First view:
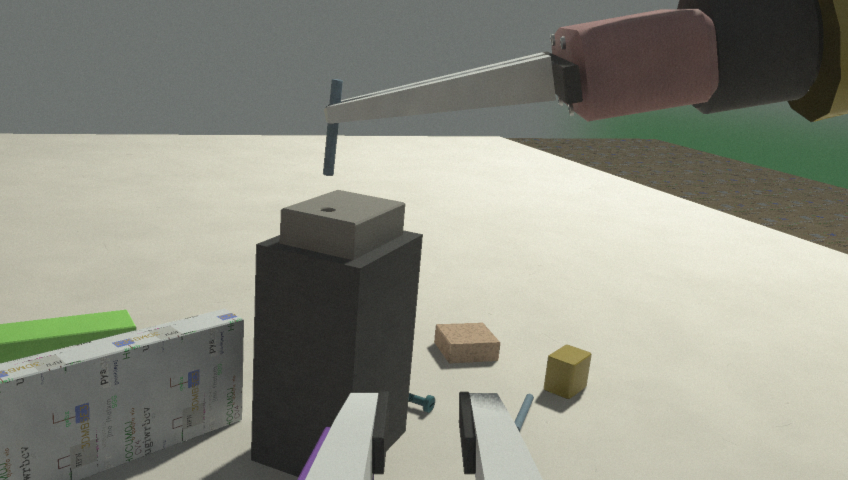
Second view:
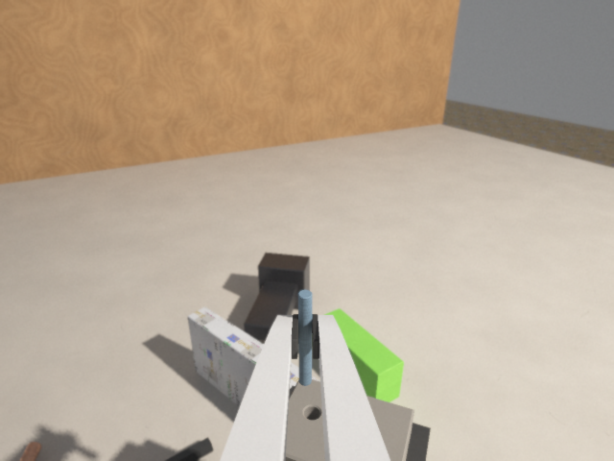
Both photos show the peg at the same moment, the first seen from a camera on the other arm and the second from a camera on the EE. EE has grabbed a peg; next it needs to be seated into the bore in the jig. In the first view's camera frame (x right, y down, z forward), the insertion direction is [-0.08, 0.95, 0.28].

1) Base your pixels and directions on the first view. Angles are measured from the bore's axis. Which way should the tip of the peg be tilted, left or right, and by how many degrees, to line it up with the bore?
Right, 3 degrees

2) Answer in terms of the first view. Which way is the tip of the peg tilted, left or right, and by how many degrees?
Left, 3 degrees

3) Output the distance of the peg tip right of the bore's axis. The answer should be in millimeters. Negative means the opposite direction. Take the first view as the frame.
0

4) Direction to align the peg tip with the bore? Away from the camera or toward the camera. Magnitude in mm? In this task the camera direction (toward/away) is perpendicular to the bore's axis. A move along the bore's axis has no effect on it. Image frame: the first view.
3 mm away
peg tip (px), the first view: (328, 175)
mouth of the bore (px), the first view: (327, 209)
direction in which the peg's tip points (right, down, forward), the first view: [-0.13, 0.95, 0.29]
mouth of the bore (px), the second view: (312, 412)
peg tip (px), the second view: (305, 381)
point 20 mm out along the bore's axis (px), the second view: (312, 374)
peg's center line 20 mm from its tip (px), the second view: (305, 341)
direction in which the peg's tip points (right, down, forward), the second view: [0.00, 0.88, 0.48]
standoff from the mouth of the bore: 16 mm
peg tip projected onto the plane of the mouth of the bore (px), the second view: (305, 412)
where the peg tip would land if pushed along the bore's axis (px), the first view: (326, 211)

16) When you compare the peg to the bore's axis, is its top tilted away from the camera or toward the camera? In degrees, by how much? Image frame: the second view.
3 degrees toward

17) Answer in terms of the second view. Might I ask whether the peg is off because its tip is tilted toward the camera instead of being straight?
No
